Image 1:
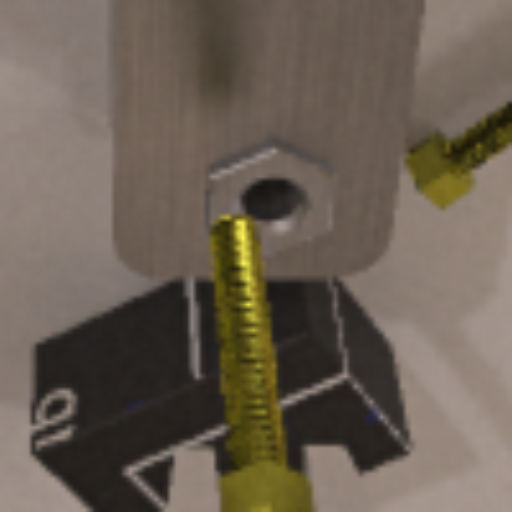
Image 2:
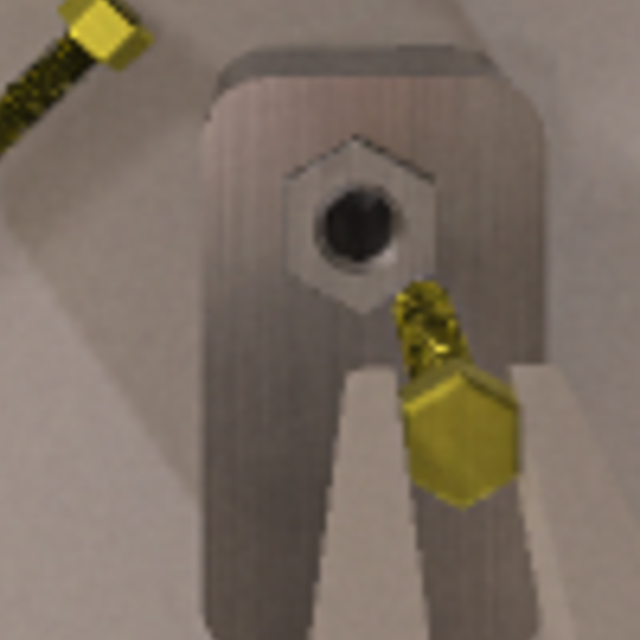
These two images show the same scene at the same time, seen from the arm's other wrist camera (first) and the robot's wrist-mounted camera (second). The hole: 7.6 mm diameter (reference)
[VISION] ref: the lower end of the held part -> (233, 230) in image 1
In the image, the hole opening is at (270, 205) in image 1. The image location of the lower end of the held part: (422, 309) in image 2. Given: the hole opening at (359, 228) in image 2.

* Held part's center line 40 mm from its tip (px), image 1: (263, 506)
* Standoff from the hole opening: 10.8 mm
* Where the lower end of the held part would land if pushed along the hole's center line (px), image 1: (227, 170)
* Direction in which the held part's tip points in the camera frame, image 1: [-0.04, -0.60, 0.80]
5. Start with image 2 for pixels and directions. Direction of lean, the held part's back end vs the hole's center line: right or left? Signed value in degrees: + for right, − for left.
0
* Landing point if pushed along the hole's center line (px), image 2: (414, 284)
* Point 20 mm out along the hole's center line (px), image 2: (368, 269)
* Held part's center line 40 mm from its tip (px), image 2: (457, 426)
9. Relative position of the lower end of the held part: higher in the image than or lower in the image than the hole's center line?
Lower
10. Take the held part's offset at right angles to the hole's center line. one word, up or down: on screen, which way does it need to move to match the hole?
up
